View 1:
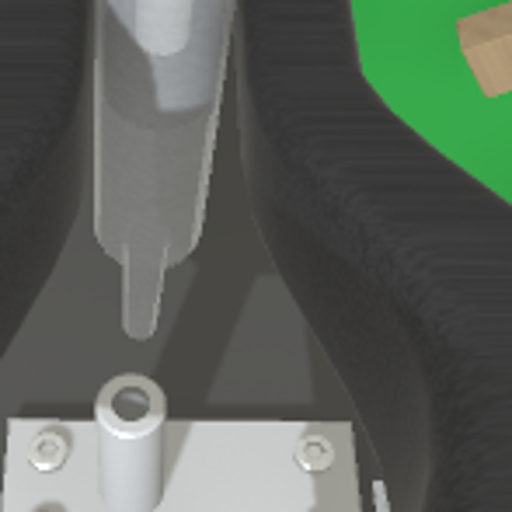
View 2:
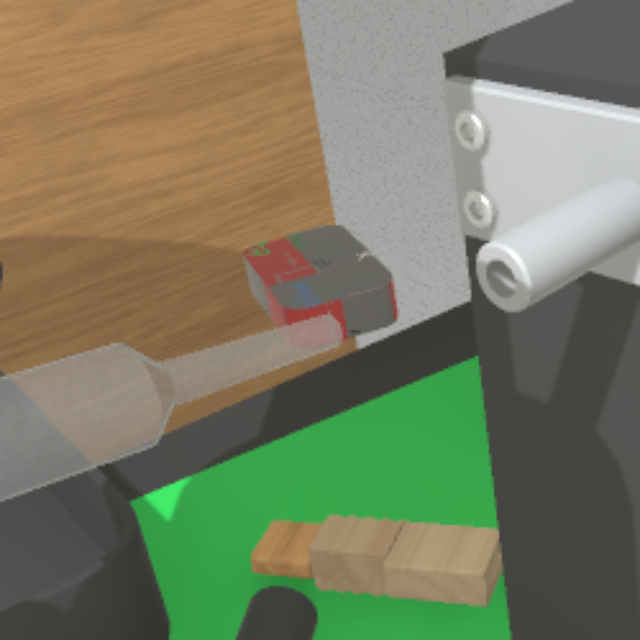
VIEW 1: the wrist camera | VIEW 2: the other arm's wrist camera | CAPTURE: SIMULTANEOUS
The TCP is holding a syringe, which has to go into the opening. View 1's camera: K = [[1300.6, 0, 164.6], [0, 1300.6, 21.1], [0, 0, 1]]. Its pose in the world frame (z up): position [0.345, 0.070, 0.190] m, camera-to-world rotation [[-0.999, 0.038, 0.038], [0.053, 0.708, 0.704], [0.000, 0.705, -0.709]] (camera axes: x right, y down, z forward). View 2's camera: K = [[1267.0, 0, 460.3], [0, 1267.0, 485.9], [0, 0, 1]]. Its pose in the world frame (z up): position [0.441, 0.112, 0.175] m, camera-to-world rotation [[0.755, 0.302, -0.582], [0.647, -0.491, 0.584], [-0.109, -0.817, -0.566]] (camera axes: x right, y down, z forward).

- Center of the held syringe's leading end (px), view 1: [139, 324]
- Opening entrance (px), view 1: [130, 403]
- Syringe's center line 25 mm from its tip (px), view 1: [149, 204]
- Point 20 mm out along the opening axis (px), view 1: [129, 307]
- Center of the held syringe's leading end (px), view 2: [332, 330]
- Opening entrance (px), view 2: [501, 279]
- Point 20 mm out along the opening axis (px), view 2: [365, 355]
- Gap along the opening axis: 22.7 mm
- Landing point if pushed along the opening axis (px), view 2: [490, 245]
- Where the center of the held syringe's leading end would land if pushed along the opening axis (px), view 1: [139, 433]
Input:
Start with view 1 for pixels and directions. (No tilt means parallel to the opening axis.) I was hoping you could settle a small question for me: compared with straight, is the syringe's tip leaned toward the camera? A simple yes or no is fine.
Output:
No
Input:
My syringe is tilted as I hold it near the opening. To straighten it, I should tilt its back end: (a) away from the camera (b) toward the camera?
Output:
a
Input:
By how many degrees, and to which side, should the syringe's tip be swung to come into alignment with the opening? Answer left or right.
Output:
1.8 degrees, right
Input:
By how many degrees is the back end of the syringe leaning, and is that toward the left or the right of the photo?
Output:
1.8°, toward the right.
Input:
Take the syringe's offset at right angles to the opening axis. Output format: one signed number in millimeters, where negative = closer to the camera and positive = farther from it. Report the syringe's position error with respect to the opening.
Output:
-3.7
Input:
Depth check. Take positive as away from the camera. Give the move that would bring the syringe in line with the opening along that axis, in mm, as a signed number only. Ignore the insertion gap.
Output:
+3.7
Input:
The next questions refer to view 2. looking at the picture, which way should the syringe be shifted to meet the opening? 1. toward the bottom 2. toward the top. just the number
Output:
1
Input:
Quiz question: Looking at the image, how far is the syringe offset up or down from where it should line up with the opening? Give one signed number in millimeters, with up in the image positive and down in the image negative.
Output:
+3.7 mm
